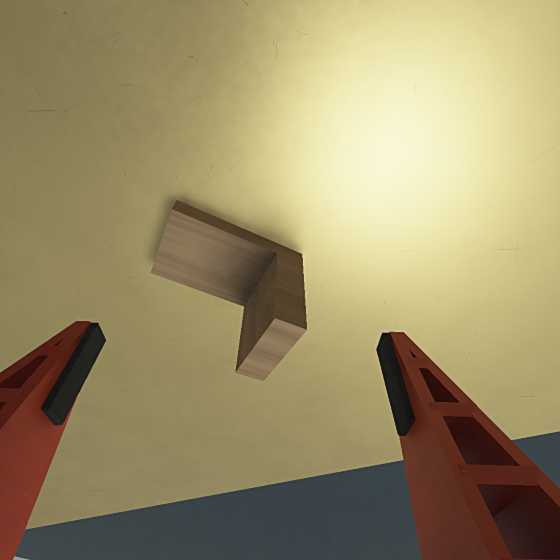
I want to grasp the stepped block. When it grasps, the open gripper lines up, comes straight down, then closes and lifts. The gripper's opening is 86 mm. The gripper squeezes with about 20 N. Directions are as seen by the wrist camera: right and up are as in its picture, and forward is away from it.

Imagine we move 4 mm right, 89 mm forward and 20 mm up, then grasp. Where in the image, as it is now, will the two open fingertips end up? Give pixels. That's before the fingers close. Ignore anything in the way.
(191, 271) and (340, 277)

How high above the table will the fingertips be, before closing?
31 mm

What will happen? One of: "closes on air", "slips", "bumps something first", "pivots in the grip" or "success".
success

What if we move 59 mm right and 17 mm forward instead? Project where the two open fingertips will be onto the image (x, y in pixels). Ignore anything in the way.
(291, 323) and (527, 331)

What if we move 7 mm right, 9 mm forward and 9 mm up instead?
(137, 300) and (392, 309)

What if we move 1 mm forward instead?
(105, 330) and (377, 339)

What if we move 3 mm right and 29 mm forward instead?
(150, 319) and (365, 327)

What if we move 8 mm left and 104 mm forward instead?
(178, 305) and (316, 310)

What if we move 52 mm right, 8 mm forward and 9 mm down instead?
(269, 354) and (524, 362)
